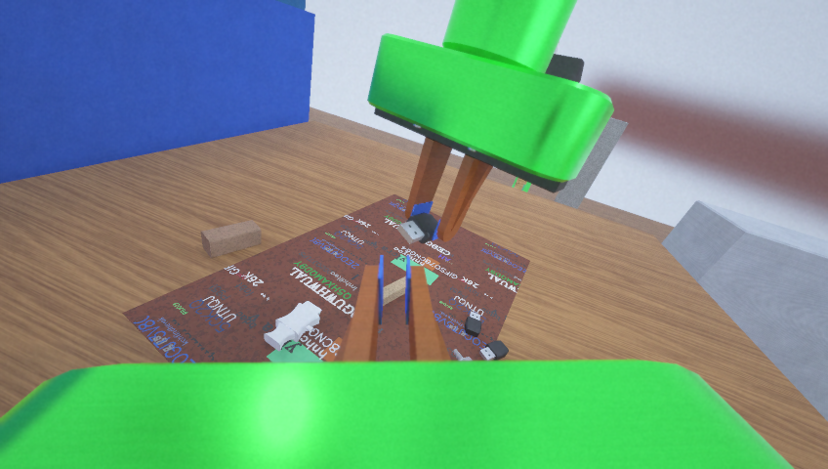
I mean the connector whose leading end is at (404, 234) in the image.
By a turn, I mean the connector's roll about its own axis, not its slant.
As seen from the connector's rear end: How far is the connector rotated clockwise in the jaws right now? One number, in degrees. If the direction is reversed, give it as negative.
-19
